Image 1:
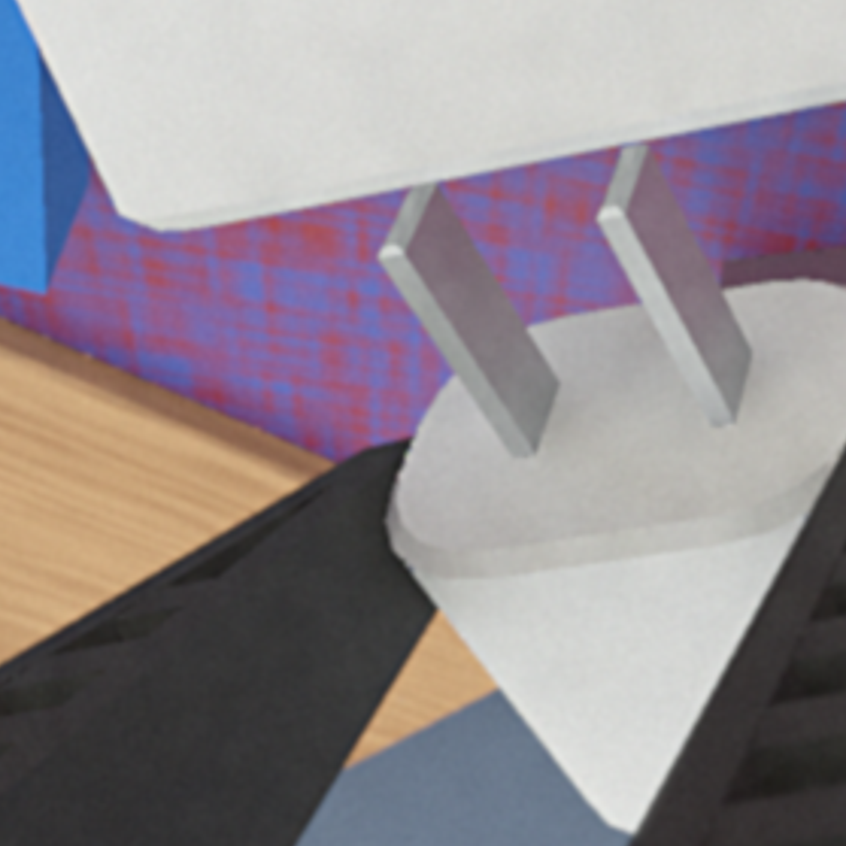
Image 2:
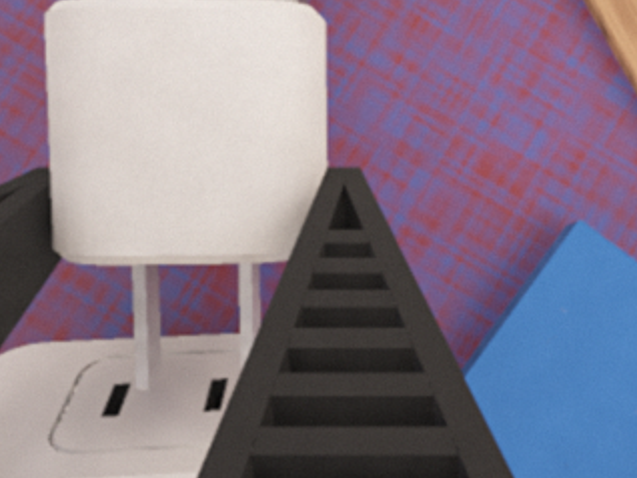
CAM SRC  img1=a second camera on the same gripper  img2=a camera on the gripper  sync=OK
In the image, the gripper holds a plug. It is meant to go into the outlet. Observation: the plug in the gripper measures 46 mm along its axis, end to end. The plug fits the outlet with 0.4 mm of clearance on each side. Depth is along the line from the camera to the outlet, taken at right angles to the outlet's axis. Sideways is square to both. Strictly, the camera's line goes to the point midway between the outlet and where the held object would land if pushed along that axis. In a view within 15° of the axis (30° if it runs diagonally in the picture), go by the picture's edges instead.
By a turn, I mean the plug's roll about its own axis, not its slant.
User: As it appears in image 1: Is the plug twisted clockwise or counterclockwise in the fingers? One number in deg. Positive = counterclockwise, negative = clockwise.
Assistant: -4
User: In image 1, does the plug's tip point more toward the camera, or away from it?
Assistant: Toward
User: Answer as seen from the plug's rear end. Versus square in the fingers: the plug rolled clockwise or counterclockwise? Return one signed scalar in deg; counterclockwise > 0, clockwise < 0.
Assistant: 4
